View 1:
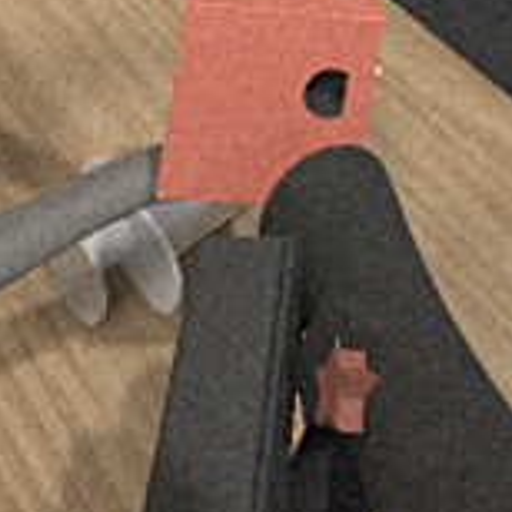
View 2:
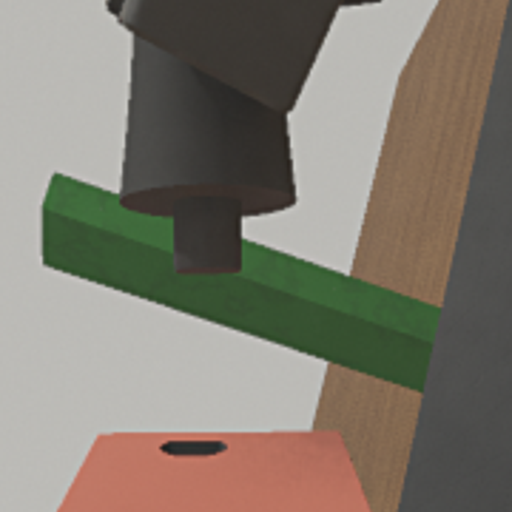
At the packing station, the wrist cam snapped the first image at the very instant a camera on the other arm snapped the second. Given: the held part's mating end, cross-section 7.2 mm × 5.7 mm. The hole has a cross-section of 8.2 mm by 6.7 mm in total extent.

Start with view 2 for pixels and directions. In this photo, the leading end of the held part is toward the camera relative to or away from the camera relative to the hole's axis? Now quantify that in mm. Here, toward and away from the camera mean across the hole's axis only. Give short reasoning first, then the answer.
View 2: tip at (208, 271), hole at (193, 447)
View 1: tip at (311, 183), hole at (329, 93)
Let g be the gap along the axis, d the offset away from view 2's camera, and s the offset to the right in view 2
s ≈ 2.1 mm
In view 2 it looks 18.4 mm out along the axis: 0.96 g + 0.28 d = 18.4
In view 1 it looks -4.4 mm across the axis (right is positive): 0.96 d - 0.27 s = -4.4
Solving: g = 20.3 mm, d = -4.0 mm
Answer: toward, 4.0 mm

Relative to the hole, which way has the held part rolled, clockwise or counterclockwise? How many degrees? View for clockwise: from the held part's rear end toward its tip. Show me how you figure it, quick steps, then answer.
Across its tip, its midline runs from (176, 273) to (240, 270)
Matched to the hole, that would run from (174, 271) to (241, 271)
So it's rolled about 16° clockwise
Answer: clockwise, 16°

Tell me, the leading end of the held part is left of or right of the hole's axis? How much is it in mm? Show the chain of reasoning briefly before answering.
Tip at (208, 271), hole at (193, 447)
Gap along the axis ≈ 20.4 mm
Pushed straight in, it lands at (211, 456)
Its miss has a component of 18.1 px right
Scale that way ≈ 8.49 px/mm
Offset = 18.1 / 8.49 = 2.1 mm
Answer: right, 2.1 mm

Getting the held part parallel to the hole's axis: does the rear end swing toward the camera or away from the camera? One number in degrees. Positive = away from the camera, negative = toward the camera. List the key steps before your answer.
If it were straight, the held part would be seen about 84° from end-on
It's seen about 97° from end-on
Its rear end leans 97 - 84 = 13° away from the camera, so its tip points toward the camera
Answer: -13

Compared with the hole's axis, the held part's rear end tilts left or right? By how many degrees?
right, 1°
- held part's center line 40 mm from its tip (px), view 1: (433, 439)
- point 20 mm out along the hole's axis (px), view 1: (342, 166)
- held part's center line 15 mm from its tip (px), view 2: (207, 119)
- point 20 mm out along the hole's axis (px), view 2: (188, 271)
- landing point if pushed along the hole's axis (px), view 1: (302, 106)

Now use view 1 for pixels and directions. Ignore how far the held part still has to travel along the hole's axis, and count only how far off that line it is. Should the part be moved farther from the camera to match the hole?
No

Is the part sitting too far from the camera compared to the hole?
Yes
